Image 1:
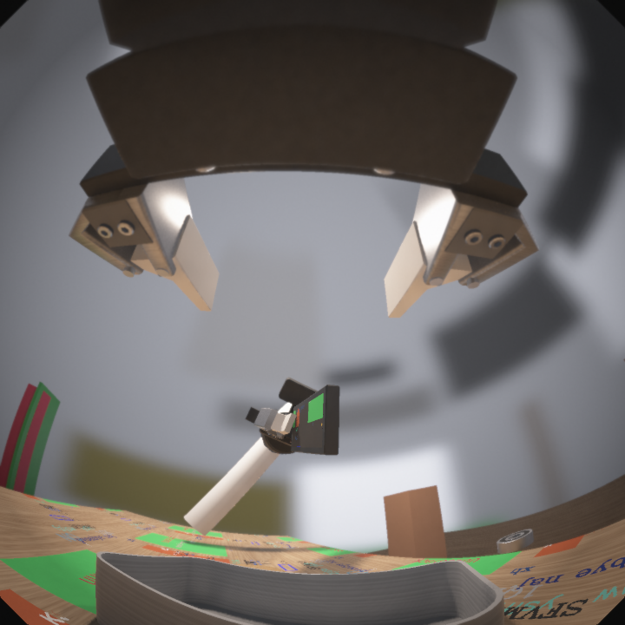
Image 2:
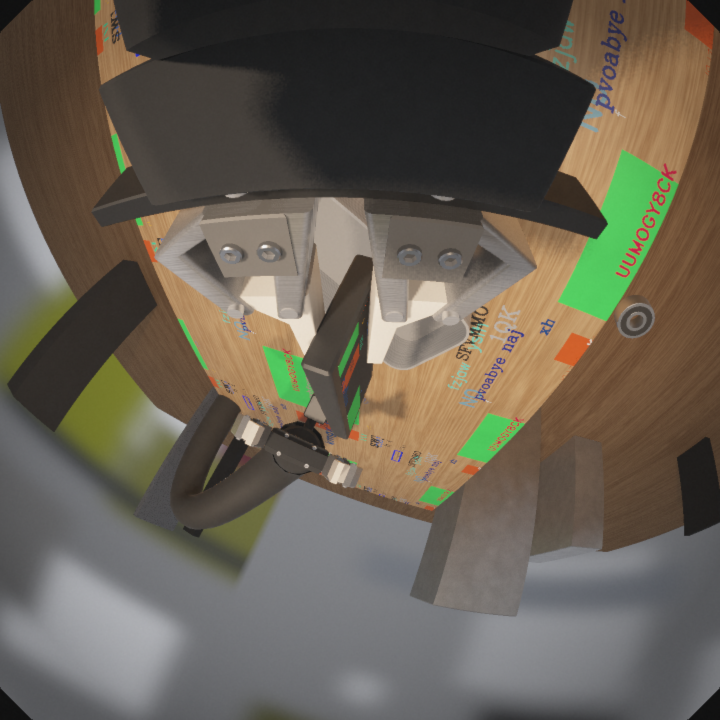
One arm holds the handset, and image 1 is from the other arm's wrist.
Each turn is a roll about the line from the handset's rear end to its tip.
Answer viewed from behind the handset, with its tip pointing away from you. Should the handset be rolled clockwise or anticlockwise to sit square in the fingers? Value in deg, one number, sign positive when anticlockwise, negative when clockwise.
19
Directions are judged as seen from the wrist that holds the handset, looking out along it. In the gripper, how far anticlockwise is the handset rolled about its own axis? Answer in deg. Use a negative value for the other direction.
-19
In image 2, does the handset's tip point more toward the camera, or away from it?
away
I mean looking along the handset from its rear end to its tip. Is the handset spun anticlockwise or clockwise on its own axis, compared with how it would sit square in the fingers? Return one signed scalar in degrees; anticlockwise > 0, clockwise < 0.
-19
